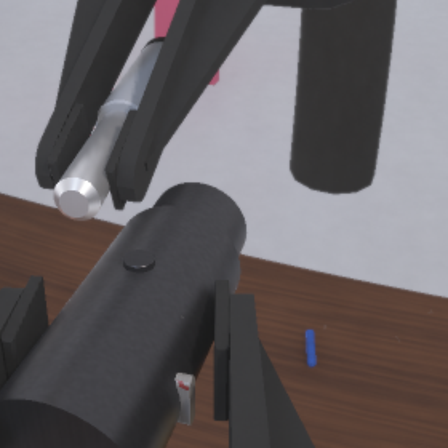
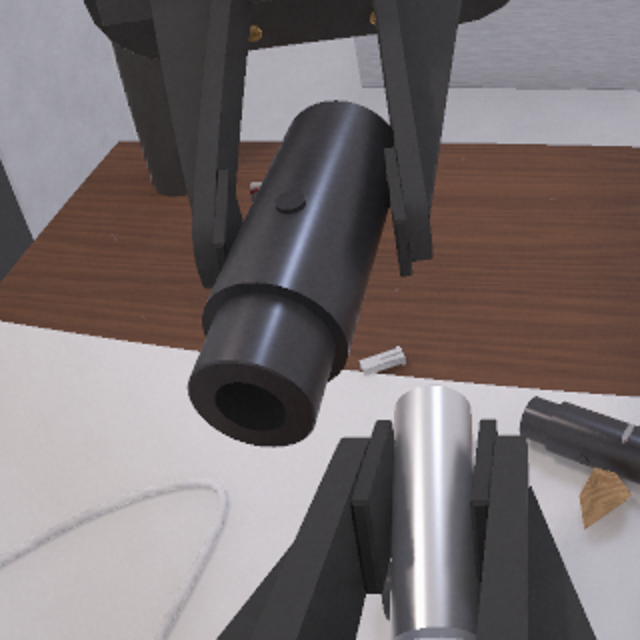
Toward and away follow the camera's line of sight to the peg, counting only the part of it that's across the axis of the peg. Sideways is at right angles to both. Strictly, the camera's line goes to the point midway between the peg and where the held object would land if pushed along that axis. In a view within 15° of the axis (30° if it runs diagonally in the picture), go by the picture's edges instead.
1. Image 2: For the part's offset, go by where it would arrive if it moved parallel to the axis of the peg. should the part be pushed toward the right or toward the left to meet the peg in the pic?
toward the right
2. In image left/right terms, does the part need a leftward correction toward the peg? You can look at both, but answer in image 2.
No
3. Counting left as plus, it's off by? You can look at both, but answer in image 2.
24.8 mm
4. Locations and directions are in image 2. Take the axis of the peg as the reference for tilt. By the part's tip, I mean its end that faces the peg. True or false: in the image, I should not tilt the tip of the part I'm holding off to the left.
True
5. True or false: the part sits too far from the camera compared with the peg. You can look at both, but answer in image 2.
True
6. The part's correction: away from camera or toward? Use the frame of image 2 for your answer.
Toward the camera.
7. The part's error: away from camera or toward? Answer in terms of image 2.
Away from the camera.
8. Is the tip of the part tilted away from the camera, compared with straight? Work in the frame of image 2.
Yes
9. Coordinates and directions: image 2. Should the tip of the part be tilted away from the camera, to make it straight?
No
